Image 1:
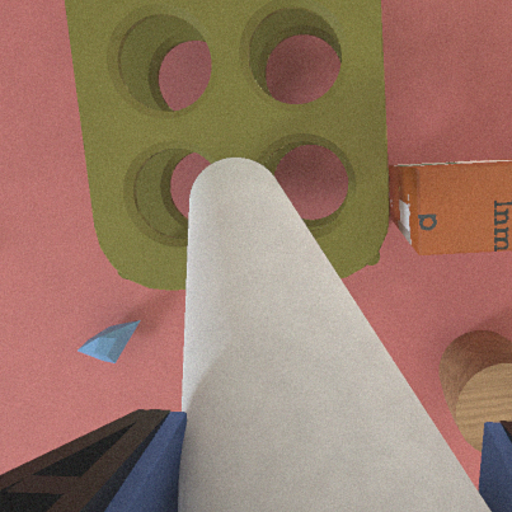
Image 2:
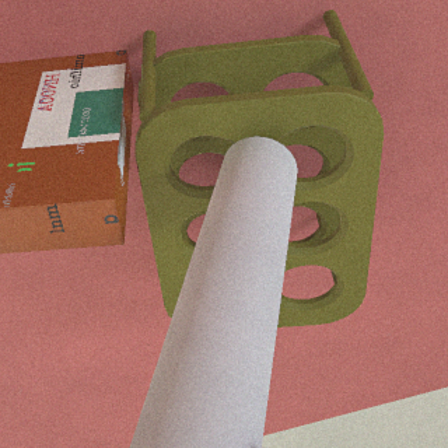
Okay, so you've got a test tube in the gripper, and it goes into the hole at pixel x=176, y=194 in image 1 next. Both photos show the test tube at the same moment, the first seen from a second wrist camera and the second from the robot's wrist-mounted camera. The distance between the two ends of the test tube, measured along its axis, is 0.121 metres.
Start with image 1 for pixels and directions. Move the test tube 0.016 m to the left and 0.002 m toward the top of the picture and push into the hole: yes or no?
No. Swing the test tube's rear end 14 degrees to the left and 10 degrees toward the top of the picture, pivoting on its leading end. Then make that move, and slide it straight in.
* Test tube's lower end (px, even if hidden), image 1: (236, 202)
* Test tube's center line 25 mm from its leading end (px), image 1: (244, 230)
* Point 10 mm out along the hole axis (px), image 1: (164, 197)
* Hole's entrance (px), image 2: (310, 159)
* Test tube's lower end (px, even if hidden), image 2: (260, 167)
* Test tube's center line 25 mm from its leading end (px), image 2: (249, 214)
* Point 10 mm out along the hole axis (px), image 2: (316, 180)
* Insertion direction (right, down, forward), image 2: [0.02, -0.60, 0.80]
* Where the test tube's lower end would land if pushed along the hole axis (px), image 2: (258, 157)
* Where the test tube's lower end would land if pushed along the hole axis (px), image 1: (239, 201)
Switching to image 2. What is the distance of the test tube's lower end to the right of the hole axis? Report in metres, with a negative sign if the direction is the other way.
-0.016
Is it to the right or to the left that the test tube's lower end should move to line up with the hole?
Right
